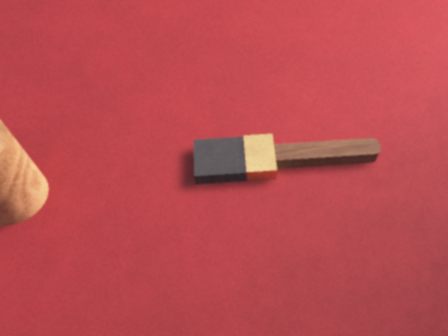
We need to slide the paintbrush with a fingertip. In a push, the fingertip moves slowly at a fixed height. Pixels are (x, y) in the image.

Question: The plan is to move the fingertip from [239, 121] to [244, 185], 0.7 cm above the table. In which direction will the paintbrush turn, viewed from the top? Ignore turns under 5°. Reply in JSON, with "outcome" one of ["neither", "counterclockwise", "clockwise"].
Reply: {"outcome": "counterclockwise"}
